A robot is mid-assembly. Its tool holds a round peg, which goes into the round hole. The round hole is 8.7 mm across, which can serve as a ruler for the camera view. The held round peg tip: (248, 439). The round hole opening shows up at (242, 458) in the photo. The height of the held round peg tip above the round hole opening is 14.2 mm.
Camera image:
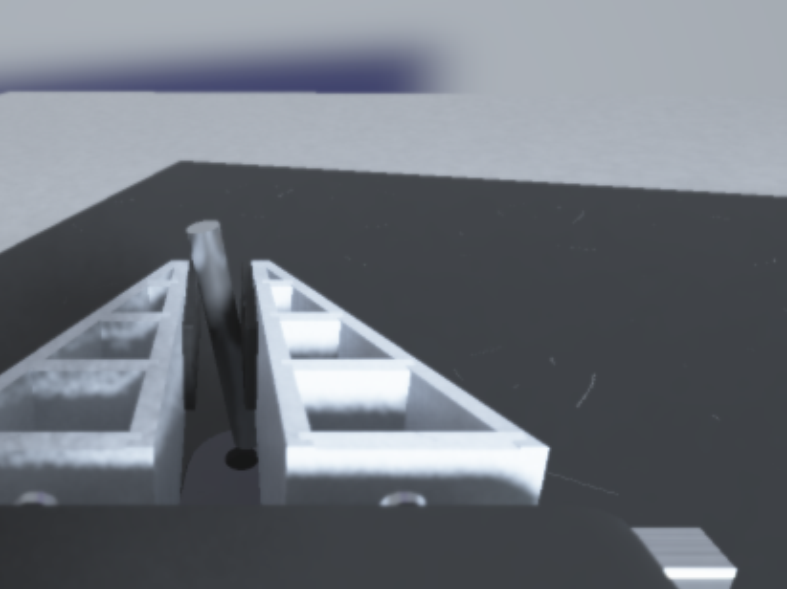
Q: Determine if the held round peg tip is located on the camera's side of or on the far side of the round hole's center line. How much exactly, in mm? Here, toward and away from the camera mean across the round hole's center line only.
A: Camera's side, 10.8 mm
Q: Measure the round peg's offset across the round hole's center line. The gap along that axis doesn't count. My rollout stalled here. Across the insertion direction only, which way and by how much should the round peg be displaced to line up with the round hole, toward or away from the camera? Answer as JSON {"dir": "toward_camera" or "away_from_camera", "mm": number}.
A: {"dir": "away_from_camera", "mm": 10.8}
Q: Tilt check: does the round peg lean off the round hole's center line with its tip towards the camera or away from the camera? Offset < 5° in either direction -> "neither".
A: neither
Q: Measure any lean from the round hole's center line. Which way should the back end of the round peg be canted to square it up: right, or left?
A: It should be canted right.
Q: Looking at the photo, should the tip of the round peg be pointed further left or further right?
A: It should be pointed further left.
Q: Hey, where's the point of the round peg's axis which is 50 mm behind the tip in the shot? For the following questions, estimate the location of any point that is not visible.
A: (205, 237)
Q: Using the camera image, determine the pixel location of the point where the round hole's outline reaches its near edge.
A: (242, 470)
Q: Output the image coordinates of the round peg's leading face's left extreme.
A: (233, 441)
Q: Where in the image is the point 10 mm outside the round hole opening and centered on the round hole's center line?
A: (239, 424)
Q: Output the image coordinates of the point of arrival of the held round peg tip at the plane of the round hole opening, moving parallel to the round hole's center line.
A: (251, 489)
